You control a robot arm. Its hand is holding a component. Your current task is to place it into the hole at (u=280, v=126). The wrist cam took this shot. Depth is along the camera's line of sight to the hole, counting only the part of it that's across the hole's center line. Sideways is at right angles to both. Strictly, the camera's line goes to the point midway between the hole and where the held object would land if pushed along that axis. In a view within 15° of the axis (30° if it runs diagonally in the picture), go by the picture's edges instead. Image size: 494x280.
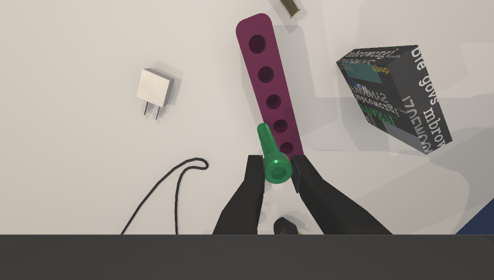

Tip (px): (263, 128)
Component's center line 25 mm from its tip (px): (268, 143)
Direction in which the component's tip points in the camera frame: [-0.06, -0.45, 0.89]
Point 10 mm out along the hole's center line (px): (282, 130)
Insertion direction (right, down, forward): [0.00, -0.40, 0.92]
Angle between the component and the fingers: 4°
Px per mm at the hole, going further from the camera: 1.2
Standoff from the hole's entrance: 1.6 mm
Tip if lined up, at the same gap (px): (280, 127)
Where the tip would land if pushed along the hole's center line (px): (262, 127)
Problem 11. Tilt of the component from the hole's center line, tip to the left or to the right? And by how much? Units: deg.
2° left
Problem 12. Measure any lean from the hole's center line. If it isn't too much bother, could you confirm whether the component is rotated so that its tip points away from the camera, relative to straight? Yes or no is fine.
No
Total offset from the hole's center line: 14.1 mm
